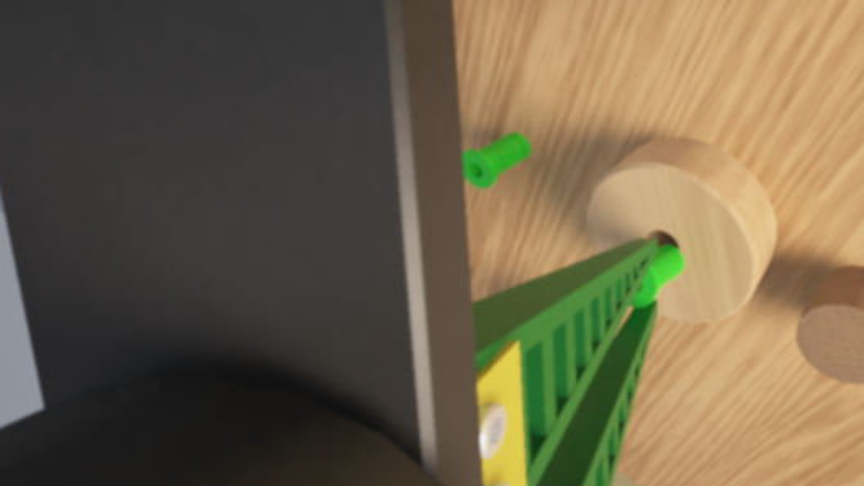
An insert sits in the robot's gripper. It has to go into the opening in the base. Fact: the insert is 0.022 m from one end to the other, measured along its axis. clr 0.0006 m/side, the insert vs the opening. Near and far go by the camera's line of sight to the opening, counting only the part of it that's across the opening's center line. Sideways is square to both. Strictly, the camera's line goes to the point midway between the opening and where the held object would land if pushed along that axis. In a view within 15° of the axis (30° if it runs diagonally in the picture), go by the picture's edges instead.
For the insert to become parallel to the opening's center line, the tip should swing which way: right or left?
left
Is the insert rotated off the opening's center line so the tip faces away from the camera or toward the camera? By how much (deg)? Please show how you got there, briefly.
Tip at (669, 261)
10 mm back along its center line: (653, 270)
If it were straight, that would be at (654, 280)
The difference has a component of 5.9 px toward the camera
At about 2.23 px/mm, that's 5.9 / 2.23 = 2.6 mm
Its rear end leans asin(2.6 / 10) = 15° that way, so its tip points away from the camera
Final answer: away, 15°
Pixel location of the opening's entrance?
(663, 245)
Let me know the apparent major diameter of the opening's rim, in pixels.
37 px
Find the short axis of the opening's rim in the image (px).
26 px
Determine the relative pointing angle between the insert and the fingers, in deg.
19°
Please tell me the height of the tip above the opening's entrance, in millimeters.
1.9 mm
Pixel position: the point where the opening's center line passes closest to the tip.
(660, 249)
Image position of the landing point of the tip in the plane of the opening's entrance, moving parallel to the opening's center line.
(672, 257)
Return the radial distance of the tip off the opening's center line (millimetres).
5.1 mm
